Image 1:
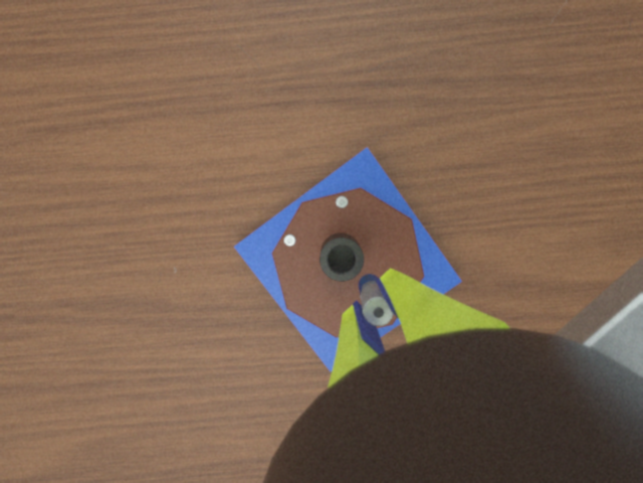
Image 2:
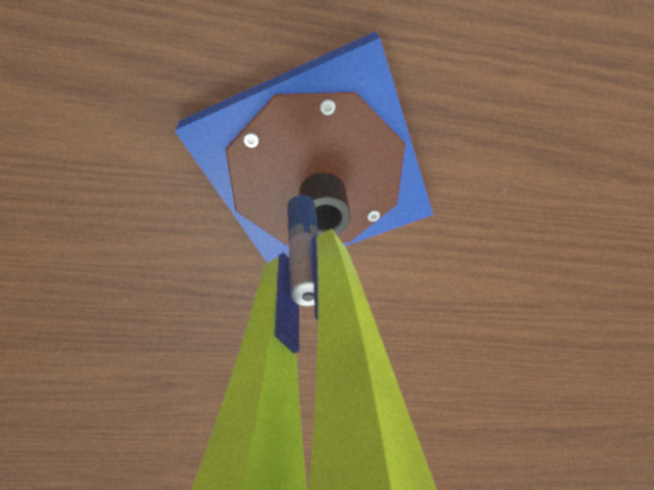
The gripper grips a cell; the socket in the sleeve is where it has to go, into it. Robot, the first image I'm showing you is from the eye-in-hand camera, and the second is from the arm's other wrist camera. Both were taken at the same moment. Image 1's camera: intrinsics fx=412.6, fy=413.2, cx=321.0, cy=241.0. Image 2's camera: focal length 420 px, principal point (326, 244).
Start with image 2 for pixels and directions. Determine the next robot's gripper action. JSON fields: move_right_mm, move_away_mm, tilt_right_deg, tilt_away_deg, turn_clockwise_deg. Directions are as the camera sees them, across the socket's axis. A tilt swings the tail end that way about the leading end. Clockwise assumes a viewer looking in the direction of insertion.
{"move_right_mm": 9.0, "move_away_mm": 13.1, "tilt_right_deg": -1, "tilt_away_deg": -2, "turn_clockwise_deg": 0}
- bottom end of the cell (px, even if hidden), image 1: (369, 284)
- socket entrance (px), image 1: (341, 259)
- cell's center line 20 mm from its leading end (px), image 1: (373, 295)
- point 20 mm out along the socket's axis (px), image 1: (343, 268)
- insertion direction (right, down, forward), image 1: [0.02, -0.14, 0.99]
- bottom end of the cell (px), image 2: (301, 205)
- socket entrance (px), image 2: (325, 218)
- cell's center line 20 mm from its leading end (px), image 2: (303, 241)
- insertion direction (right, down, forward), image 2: [-0.07, -0.64, 0.76]
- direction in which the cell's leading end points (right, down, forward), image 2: [-0.09, -0.67, 0.74]
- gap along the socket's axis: 8.3 mm
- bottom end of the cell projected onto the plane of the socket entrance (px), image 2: (300, 193)
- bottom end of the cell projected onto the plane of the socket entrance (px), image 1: (368, 280)
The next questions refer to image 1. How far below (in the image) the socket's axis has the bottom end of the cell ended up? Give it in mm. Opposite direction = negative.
9.9
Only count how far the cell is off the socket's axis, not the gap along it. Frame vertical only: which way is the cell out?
Toward the bottom
